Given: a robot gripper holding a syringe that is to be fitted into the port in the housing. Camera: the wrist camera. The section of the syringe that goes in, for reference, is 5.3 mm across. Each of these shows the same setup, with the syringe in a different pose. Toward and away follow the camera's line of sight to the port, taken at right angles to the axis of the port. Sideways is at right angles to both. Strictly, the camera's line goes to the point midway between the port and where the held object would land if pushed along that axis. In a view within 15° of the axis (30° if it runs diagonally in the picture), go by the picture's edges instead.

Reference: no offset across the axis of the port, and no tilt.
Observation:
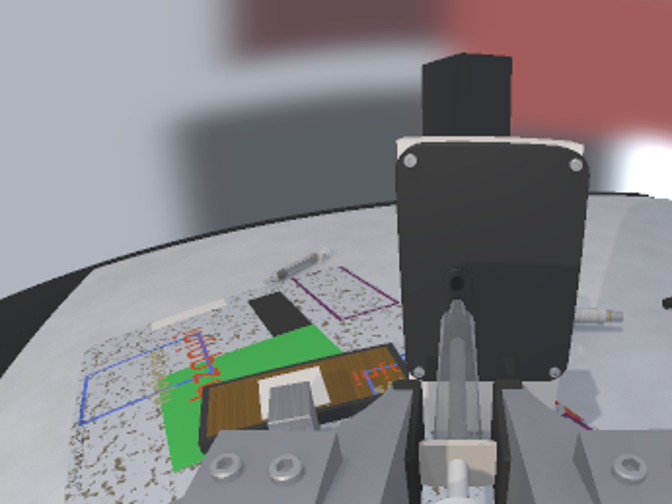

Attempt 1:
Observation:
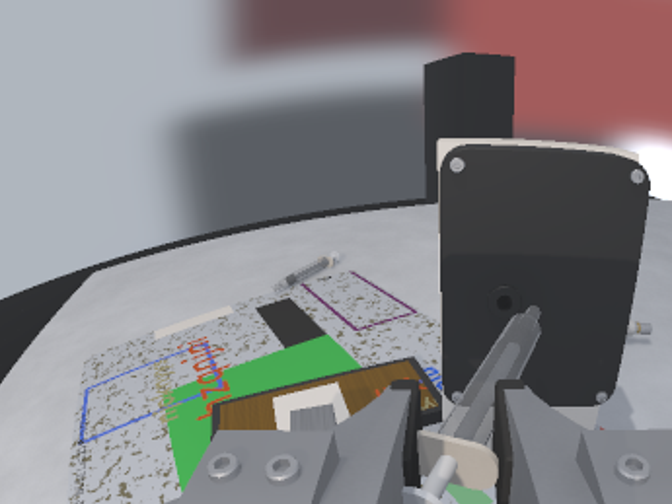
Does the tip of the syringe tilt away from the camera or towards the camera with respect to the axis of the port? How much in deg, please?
Away, 7°
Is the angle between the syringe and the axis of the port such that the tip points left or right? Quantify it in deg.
Right, 19°
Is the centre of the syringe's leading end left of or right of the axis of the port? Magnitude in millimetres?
Right, 9 mm
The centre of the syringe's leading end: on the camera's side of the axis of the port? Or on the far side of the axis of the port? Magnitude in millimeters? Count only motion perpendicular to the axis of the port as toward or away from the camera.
Far side, 3 mm
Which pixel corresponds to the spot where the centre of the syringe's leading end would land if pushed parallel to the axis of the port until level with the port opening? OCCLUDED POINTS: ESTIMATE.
(531, 305)

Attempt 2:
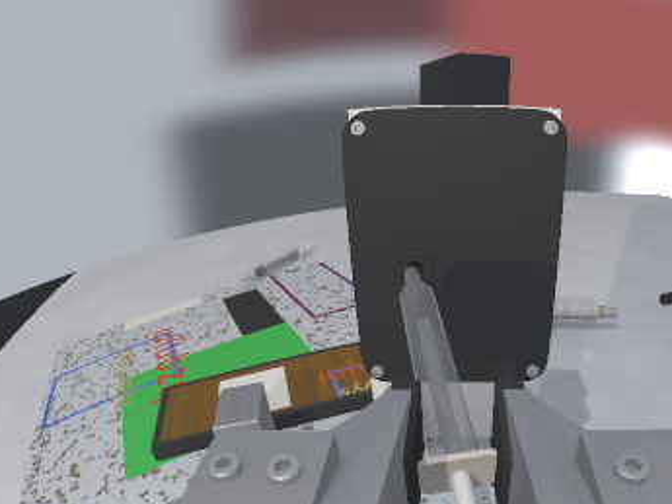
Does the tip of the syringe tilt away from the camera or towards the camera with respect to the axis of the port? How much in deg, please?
Towards, 9°
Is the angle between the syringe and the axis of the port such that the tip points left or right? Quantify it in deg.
Left, 14°
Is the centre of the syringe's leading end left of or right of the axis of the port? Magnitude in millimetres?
Left, 1 mm
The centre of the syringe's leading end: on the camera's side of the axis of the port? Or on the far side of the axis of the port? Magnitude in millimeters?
Far side, 1 mm
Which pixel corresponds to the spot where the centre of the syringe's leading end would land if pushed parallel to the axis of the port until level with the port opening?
(412, 270)

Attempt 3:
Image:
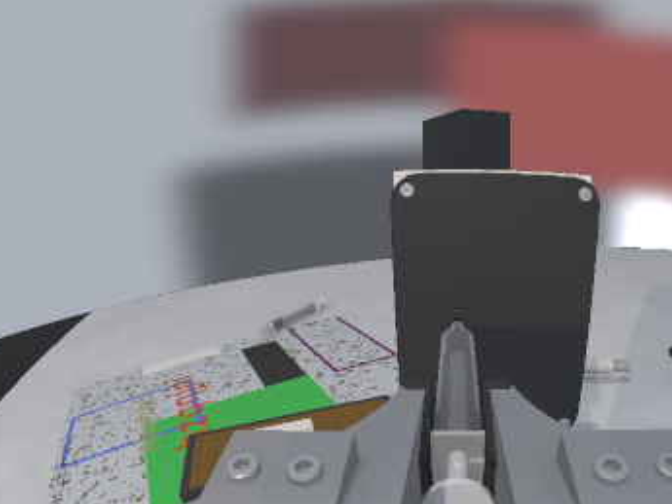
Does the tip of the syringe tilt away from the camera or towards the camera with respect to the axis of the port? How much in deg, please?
0°
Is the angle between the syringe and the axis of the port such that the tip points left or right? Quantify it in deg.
0°
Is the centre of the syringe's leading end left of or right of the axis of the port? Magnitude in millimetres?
0 mm
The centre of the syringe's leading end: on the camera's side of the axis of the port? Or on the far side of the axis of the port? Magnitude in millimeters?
0 mm
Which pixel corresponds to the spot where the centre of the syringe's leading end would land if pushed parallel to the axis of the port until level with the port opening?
(457, 326)

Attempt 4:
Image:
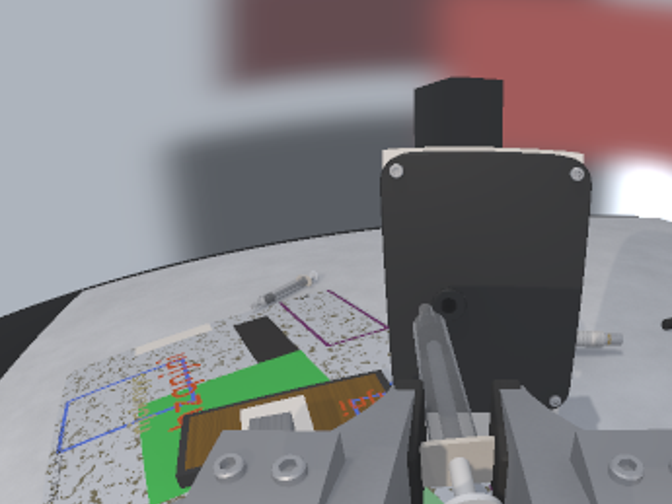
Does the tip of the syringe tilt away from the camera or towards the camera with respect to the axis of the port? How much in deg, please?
Towards, 1°
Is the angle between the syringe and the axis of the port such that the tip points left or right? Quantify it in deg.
Left, 7°
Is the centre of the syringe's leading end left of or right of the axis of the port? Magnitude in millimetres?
Left, 8 mm
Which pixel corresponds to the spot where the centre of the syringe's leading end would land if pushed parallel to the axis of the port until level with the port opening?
(426, 305)

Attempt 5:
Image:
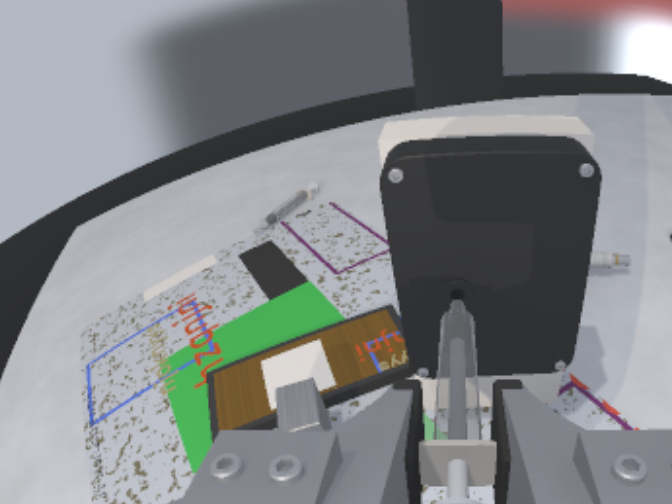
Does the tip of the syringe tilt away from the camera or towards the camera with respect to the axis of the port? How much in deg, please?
Away, 15°
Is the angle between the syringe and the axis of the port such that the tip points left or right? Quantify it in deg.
Right, 1°
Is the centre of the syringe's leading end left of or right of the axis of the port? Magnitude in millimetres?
0 mm
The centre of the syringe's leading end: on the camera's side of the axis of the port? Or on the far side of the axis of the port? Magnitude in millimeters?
Camera's side, 2 mm
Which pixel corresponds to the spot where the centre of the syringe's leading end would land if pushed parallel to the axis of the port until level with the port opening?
(456, 290)

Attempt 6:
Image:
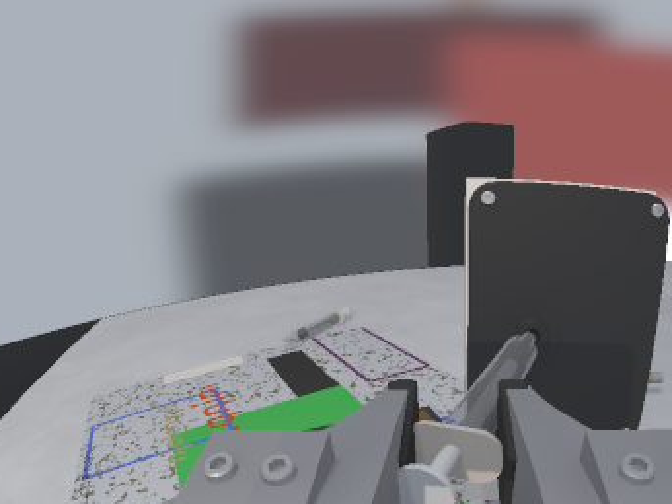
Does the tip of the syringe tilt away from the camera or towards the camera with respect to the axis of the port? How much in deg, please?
Away, 10°
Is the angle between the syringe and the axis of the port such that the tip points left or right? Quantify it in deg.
Right, 17°
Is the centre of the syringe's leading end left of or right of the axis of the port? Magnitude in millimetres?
Left, 1 mm
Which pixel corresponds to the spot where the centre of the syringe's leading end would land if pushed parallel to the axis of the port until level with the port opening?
(528, 336)

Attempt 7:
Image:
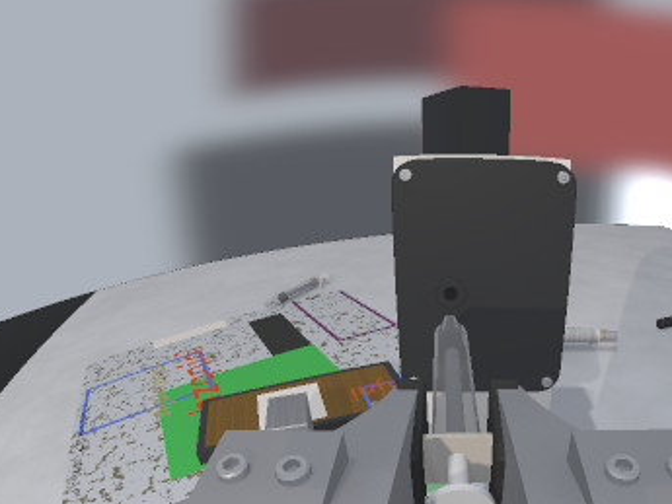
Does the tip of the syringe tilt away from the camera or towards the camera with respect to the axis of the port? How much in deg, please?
Away, 1°
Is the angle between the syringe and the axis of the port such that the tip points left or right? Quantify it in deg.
Left, 2°
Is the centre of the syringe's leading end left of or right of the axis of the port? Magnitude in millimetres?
0 mm
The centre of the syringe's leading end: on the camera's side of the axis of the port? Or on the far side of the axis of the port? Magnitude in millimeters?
Far side, 2 mm
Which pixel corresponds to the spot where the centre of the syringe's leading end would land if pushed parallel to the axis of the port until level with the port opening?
(450, 297)
